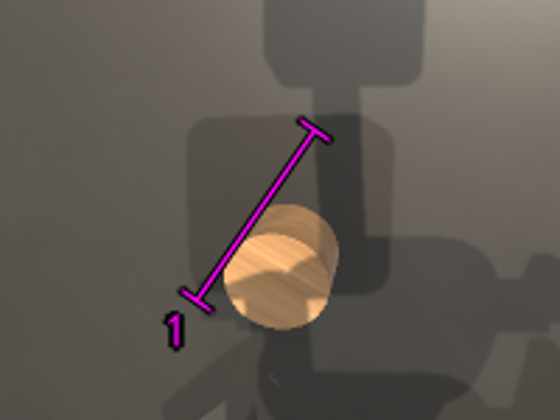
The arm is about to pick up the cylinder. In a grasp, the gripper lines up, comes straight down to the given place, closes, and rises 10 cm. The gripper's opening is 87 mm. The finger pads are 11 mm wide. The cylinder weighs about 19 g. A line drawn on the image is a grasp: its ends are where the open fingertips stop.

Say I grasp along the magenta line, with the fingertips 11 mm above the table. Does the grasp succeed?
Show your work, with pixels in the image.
Open fingertips: [196, 300] and [314, 130]
Way in: clear.
The fingers overlap it by 16 mm from their tips.
They meet a corner or a slope.
That's too steep for friction to hold.
Answer: No
